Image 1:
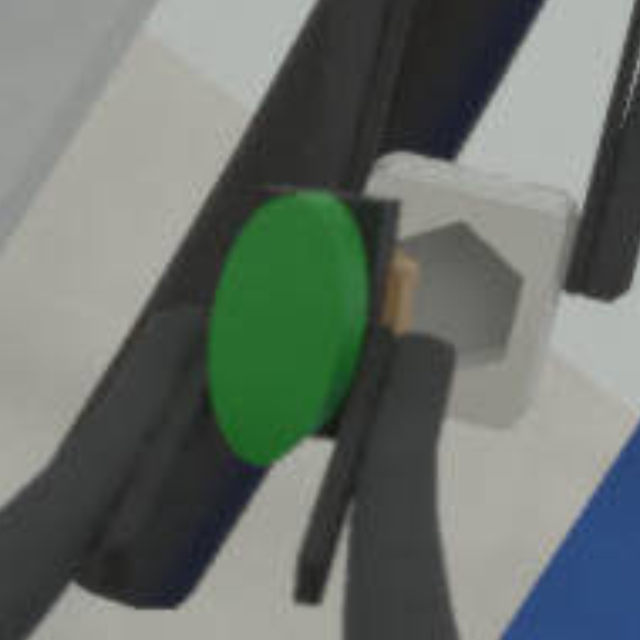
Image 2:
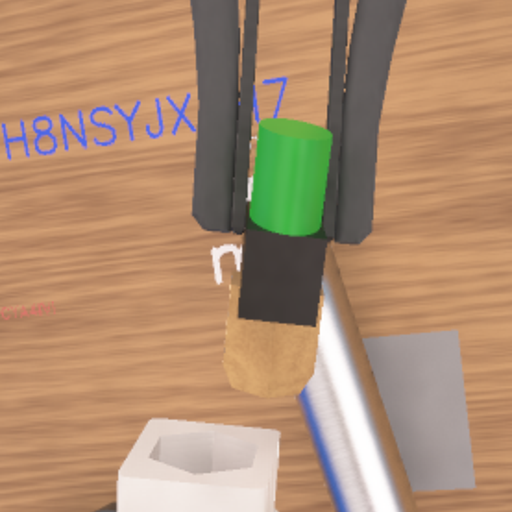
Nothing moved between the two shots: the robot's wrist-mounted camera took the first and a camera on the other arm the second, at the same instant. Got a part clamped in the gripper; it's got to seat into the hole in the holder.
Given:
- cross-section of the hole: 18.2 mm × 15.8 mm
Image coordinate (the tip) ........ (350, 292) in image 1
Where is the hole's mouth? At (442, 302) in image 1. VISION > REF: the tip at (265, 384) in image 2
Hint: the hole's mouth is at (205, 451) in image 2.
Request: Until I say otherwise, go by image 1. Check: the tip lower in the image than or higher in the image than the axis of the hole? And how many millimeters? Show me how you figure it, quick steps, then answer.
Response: Tip at (350, 292), hole at (442, 302)
Gap along the axis ≈ 12.4 mm
Pushed straight in, it lands at (364, 280)
Its miss has a component of 22.3 px up in the image
Scale that way ≈ 9.25 px/mm
Offset = 22.3 / 9.25 = 2.4 mm
Answer: 2.4 mm higher
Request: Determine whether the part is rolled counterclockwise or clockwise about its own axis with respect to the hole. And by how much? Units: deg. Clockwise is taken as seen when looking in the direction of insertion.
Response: 7° counterclockwise
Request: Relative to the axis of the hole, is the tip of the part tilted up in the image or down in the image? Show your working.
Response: Tip at (350, 292)
30 mm back along its center line: (297, 319)
If it were straight, that would be at (308, 330)
The difference has a component of 10.7 px up in the image
At about 11.75 px/mm, that's 10.7 / 11.75 = 0.9 mm
Its rear end leans asin(0.9 / 30) = 2° that way, so its tip points down in the image
Answer: down
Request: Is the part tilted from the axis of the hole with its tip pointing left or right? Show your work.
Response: Tip at (350, 292)
30 mm back along its center line: (297, 319)
If it were straight, that would be at (308, 330)
The difference has a component of 11.5 px left
At about 11.99 px/mm, that's 11.5 / 11.99 = 1.0 mm
Its rear end leans asin(1.0 / 30) = 2° that way, so its tip points right
Answer: right
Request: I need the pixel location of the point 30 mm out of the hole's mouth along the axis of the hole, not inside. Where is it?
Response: (420, 338)
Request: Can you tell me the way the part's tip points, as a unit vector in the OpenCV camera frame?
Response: [-0.07, 0.03, 1.00]
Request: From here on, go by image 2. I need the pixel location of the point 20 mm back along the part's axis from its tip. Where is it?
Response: (280, 259)
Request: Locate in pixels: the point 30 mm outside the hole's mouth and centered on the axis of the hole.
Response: (215, 266)
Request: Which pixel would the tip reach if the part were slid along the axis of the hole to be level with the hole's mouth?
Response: (259, 457)
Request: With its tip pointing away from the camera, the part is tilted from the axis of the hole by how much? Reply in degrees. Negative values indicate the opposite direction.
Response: 1
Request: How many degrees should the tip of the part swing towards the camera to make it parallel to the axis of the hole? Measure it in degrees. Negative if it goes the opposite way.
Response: 1
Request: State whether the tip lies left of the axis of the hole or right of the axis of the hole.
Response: right
